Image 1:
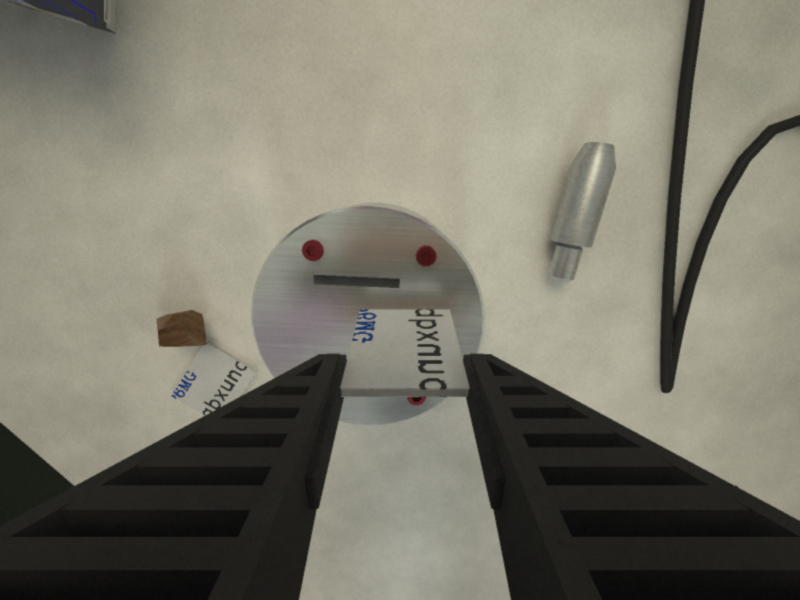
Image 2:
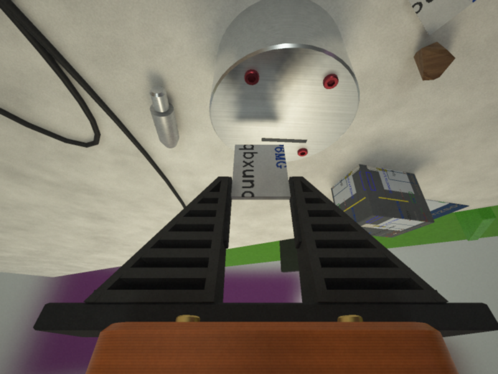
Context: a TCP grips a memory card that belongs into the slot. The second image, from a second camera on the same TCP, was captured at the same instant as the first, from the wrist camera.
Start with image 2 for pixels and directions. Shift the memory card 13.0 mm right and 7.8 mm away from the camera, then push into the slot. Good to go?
No. Tilt the memory card's tail end 9 degrees away from the camera, pivoting on its leading end. Turn it 3 degrees clockwise, as seen from its tail end. Then make that move, and guide it straight in.
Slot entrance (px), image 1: (356, 281)
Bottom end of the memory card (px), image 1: (404, 312)
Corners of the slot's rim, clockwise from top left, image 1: (313, 274), (399, 278), (399, 288), (313, 284)
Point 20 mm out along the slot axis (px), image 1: (346, 302)
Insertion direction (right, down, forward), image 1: [-0.01, -0.29, 0.96]
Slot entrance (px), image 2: (284, 140)
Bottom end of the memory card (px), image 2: (259, 145)
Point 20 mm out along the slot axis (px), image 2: (286, 171)
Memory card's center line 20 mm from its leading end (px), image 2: (260, 176)
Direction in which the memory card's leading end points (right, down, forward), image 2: [0.00, -0.78, 0.62]
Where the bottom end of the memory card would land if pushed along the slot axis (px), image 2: (259, 131)
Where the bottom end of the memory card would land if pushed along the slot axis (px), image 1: (404, 302)
